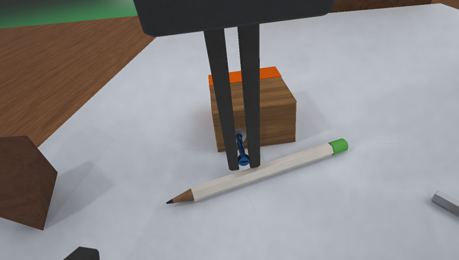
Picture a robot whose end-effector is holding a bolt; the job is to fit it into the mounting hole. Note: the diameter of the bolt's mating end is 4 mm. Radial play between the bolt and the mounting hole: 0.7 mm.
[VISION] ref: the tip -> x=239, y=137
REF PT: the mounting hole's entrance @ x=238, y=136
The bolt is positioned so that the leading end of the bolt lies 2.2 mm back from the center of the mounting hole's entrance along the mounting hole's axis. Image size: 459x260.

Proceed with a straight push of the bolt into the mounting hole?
Not yet. Shift the bolt 0.5 mm away from the viewer. Then slide it straight in.
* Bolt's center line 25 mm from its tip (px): x=243, y=158
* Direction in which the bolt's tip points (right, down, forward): [-0.09, -0.53, 0.84]
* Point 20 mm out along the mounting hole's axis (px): x=242, y=152
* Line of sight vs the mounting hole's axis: 34°
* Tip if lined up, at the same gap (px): x=239, y=138
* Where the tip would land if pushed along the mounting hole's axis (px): x=238, y=136
